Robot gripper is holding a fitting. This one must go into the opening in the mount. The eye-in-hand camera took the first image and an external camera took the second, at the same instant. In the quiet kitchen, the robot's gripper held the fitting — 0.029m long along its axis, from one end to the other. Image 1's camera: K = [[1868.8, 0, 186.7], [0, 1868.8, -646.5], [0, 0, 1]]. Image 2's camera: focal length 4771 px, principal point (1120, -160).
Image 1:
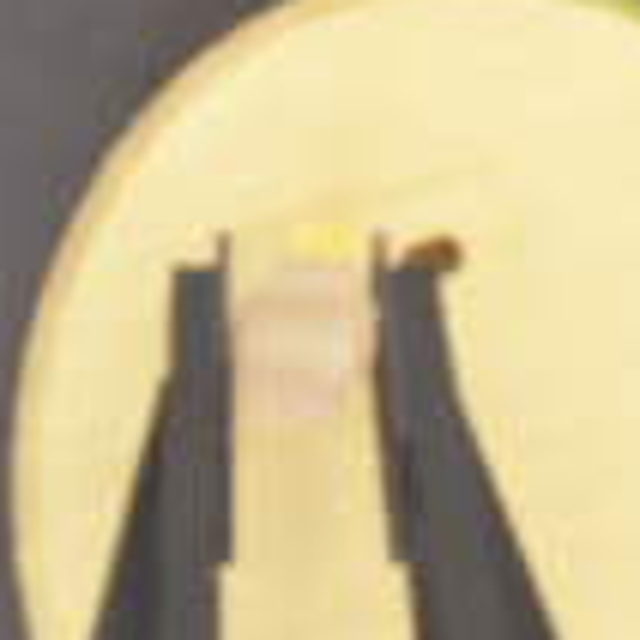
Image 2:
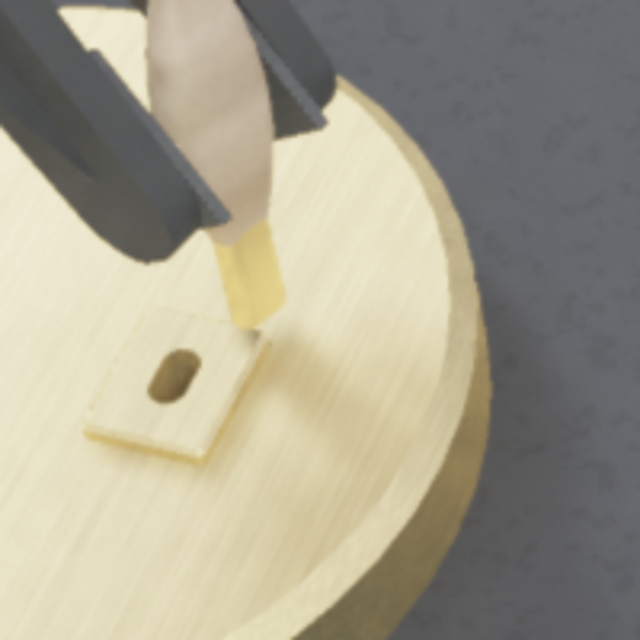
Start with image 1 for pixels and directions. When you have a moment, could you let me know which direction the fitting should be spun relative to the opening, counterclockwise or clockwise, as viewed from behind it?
Counterclockwise
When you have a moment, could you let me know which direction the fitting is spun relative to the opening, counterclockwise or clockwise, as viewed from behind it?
Clockwise
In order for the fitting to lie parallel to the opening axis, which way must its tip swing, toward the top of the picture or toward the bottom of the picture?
down
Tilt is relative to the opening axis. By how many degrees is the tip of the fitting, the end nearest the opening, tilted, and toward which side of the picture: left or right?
9° to the right
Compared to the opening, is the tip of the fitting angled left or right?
Right.
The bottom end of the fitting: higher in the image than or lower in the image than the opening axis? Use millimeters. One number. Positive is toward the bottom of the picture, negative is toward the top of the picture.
-1.6
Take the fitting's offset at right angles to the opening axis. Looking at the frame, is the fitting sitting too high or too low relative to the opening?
Too high
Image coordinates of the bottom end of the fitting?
(328, 237)
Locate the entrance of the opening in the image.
(431, 259)
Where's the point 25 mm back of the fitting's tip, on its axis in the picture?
(295, 369)
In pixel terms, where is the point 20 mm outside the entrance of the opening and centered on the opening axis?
(470, 297)
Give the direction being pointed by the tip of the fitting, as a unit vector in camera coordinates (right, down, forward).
[0.15, 0.14, 0.98]
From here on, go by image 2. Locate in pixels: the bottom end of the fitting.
(259, 310)
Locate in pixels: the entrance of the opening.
(174, 376)
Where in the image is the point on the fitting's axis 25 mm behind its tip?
(192, 30)
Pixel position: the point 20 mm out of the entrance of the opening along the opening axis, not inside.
(127, 199)
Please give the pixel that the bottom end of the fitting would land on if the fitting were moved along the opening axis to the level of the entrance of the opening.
(260, 315)
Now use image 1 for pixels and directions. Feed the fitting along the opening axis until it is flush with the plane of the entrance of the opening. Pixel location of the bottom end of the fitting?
(327, 236)
